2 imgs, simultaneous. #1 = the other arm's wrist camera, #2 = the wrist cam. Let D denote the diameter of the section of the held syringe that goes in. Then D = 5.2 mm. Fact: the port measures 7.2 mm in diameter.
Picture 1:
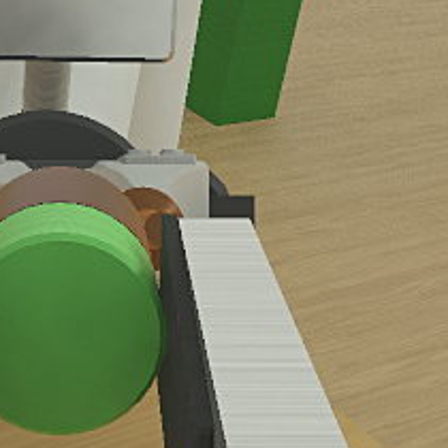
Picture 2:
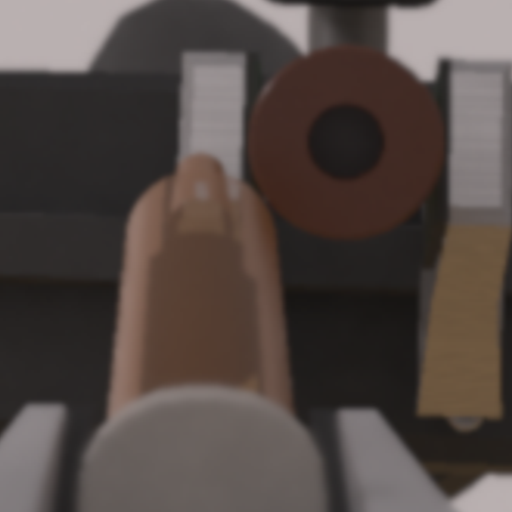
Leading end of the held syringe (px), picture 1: (161, 229)
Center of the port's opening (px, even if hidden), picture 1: (59, 251)
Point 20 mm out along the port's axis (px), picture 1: (59, 205)
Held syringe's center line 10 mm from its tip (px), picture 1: (150, 229)
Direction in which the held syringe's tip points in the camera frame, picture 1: [0.07, -0.05, -1.00]
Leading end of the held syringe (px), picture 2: (200, 176)
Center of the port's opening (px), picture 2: (346, 142)
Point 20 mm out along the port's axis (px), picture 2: (346, 143)
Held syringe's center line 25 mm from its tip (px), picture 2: (200, 272)
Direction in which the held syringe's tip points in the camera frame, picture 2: [0.00, -0.26, 0.97]
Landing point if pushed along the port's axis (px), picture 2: (214, 172)
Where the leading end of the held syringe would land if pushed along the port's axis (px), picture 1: (175, 280)

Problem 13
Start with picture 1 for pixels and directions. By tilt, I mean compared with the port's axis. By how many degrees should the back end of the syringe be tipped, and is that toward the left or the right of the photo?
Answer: 6.0°, toward the right.

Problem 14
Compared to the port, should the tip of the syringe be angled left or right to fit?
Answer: Left.

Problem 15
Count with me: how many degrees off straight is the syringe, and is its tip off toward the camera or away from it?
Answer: 14.6 degrees, toward the camera.

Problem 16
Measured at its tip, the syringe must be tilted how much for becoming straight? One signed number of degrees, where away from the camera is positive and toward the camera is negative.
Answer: +14.6°

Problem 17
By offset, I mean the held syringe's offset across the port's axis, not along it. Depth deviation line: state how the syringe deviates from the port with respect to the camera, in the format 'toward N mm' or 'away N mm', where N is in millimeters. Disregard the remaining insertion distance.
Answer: away 4.9 mm

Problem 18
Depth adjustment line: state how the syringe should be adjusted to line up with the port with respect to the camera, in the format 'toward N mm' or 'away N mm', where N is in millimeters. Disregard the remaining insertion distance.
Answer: toward 4.9 mm

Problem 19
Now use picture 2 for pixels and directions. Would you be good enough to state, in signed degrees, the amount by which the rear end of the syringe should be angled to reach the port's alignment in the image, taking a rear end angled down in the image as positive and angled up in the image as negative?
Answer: -15.4°
